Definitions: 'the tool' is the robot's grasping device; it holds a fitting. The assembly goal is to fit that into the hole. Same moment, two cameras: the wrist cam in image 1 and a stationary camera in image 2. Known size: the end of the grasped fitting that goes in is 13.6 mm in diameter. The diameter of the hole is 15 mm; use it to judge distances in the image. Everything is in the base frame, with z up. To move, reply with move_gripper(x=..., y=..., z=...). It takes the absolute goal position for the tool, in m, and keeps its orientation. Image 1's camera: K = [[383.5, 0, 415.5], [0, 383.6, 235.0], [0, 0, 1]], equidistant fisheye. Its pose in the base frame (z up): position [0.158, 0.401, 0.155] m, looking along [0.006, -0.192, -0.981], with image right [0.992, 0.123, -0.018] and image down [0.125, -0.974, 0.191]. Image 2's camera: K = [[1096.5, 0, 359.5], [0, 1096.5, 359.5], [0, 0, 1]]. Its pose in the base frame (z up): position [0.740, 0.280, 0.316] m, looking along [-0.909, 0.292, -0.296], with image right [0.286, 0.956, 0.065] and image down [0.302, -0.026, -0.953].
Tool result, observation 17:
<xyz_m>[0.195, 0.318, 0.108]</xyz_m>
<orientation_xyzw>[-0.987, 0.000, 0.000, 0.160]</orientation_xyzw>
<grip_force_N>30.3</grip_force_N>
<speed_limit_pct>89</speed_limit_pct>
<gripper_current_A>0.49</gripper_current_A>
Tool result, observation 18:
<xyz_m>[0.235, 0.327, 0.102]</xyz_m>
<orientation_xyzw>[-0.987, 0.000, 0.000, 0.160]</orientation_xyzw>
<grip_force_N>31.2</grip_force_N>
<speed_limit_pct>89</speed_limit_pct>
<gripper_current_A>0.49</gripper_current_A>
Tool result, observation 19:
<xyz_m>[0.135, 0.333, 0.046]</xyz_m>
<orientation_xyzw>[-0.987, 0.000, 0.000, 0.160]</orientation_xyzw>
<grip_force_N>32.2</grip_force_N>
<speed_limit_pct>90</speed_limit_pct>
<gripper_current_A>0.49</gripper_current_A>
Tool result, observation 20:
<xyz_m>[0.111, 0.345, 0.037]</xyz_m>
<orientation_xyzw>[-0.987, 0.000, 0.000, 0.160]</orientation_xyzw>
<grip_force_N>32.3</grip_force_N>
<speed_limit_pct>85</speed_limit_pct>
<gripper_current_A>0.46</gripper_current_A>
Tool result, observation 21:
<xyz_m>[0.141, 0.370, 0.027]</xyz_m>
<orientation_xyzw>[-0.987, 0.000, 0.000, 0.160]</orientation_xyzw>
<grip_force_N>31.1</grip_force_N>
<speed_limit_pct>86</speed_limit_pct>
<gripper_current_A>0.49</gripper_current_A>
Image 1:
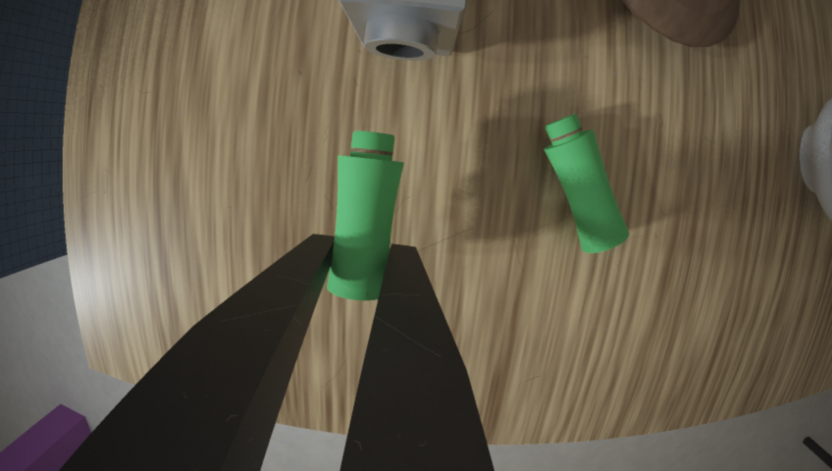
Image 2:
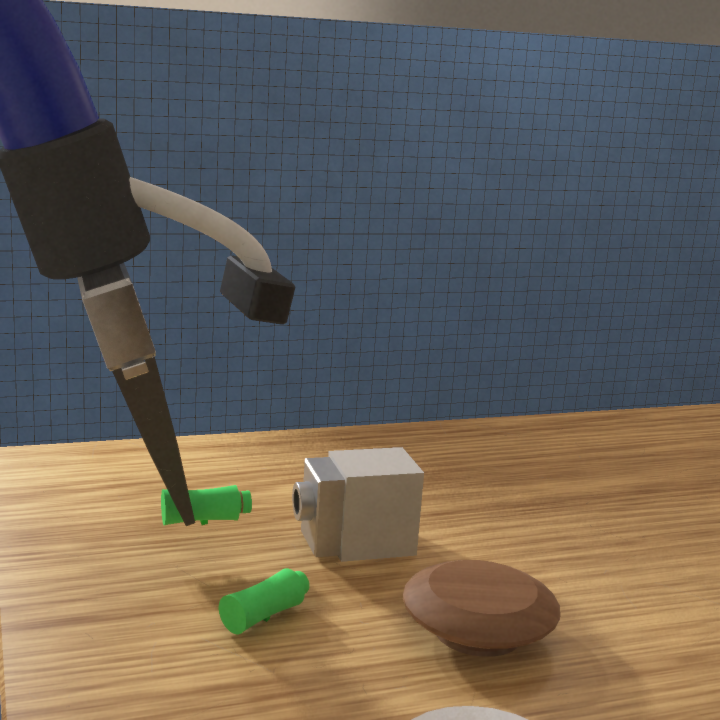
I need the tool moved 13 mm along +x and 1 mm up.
move_gripper(x=0.154, y=0.370, z=0.028)
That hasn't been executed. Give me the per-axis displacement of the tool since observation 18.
[-0.094, 0.043, -0.075]
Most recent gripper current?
0.49 A
